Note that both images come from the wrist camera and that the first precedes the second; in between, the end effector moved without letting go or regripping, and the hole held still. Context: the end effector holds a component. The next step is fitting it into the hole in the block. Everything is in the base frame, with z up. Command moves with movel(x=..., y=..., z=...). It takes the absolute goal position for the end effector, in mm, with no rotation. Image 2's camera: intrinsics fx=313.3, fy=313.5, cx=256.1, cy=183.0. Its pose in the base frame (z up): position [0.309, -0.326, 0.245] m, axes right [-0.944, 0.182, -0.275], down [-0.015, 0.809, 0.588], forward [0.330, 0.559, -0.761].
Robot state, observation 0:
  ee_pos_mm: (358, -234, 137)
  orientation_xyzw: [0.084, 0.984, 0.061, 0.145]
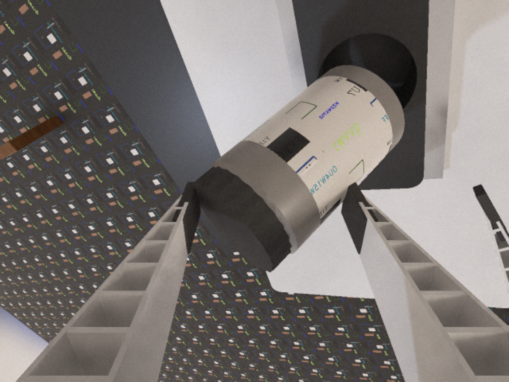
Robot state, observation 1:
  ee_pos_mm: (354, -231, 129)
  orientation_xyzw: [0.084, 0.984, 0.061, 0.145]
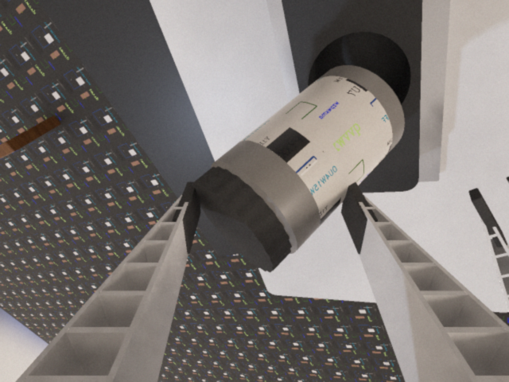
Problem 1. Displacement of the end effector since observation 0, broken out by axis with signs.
(-4, 3, -8)
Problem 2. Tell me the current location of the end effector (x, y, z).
(354, -231, 129)
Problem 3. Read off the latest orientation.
[0.084, 0.984, 0.061, 0.145]
